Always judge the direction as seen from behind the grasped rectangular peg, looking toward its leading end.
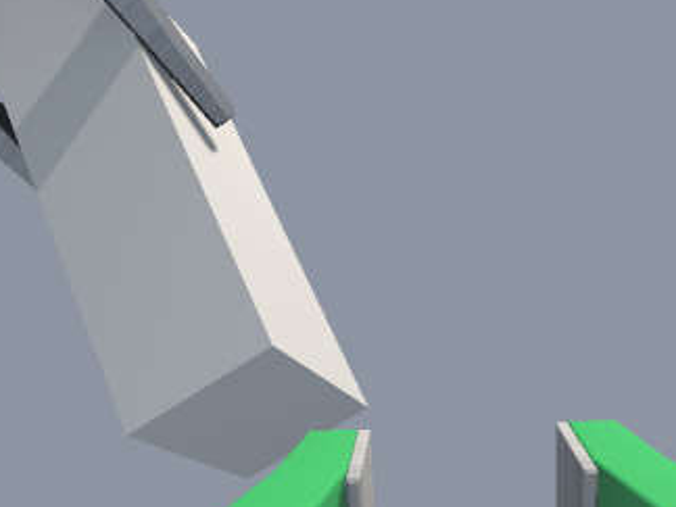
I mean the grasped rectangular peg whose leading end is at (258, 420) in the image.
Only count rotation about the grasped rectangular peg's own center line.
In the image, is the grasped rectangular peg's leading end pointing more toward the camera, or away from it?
toward
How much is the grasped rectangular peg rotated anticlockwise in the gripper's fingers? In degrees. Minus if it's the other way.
13
